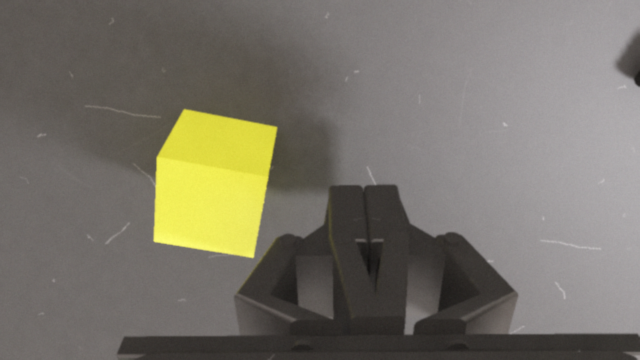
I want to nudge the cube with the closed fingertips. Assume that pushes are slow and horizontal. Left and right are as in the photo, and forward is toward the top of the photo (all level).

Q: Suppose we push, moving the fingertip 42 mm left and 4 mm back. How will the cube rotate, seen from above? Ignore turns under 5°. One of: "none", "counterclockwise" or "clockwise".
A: clockwise
